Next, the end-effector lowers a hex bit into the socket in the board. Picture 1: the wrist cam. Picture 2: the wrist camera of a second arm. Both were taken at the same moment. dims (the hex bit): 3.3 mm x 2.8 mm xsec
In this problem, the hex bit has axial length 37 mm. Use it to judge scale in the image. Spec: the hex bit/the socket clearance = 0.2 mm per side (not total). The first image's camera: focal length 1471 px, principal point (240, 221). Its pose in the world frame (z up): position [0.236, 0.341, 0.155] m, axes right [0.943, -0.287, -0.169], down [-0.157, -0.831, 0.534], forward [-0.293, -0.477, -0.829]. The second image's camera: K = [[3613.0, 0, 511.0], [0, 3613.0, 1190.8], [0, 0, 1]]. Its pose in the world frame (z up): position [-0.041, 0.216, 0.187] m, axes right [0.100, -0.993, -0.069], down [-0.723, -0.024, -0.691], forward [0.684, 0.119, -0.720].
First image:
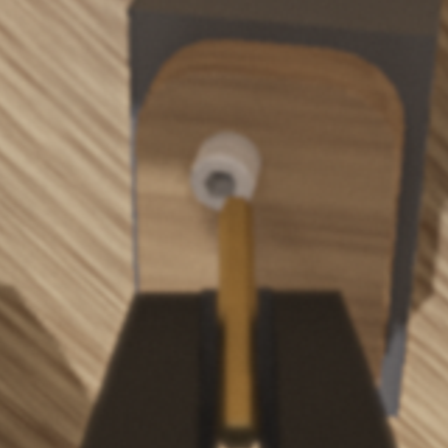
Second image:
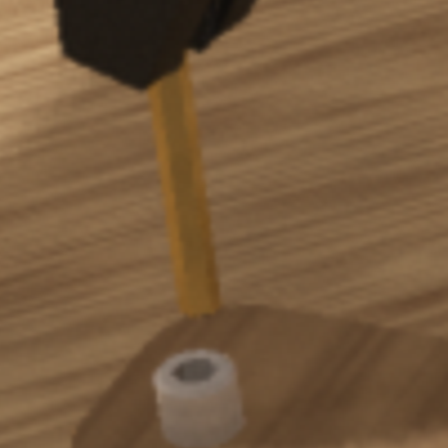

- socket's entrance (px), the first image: (220, 185)
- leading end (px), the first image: (236, 208)
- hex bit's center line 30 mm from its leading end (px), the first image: (237, 382)
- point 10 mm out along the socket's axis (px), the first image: (201, 240)
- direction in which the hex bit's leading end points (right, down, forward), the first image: [-0.01, -0.46, 0.89]
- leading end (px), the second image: (200, 310)
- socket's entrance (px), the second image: (194, 370)
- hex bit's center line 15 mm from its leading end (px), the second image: (173, 116)
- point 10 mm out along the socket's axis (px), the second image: (176, 256)
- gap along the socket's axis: 4.0 mm
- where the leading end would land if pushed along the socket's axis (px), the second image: (207, 355)
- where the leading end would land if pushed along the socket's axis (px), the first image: (243, 187)

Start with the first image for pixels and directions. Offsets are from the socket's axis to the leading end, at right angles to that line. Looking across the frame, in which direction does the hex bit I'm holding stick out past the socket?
To the right.

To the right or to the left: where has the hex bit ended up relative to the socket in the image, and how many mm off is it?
To the right, 2.1 mm

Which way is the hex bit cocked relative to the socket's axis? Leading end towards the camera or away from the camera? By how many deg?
away, 7.8°

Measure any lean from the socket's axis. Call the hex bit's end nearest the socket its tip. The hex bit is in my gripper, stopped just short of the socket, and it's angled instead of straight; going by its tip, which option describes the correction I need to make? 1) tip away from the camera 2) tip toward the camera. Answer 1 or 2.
2

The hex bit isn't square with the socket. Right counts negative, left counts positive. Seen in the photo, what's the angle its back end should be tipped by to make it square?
8.3°

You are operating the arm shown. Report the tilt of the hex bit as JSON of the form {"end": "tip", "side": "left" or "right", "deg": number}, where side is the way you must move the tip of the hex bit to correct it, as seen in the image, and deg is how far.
{"end": "tip", "side": "right", "deg": 8.3}

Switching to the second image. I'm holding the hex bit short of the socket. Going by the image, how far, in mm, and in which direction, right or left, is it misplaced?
1.2 mm, right

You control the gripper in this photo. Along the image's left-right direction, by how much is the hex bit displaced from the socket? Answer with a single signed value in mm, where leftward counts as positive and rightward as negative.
-1.2 mm

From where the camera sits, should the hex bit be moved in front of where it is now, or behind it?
in front
